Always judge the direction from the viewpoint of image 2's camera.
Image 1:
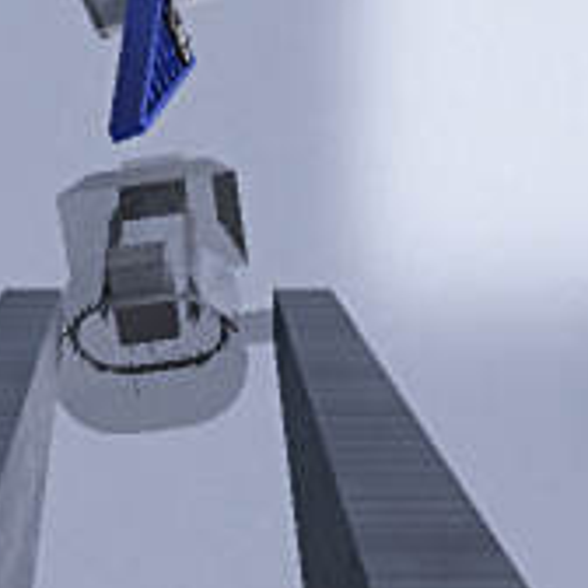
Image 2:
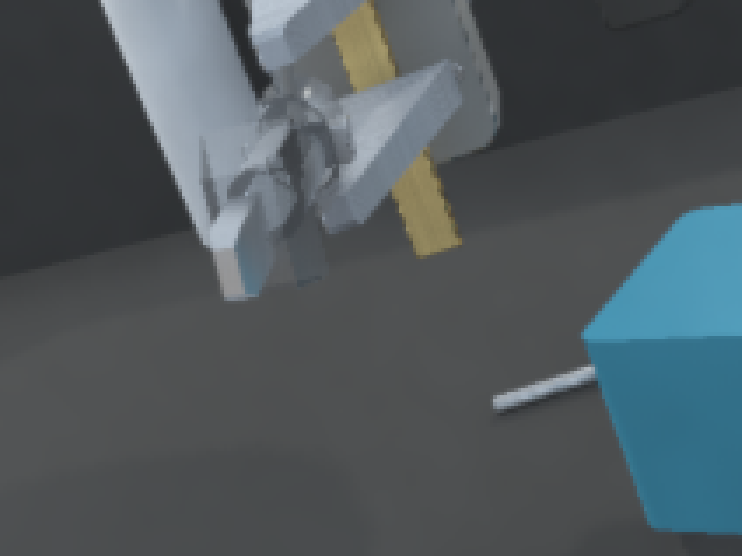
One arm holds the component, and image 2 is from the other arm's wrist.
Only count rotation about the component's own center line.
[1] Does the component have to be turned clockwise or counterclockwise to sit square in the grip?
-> Counterclockwise
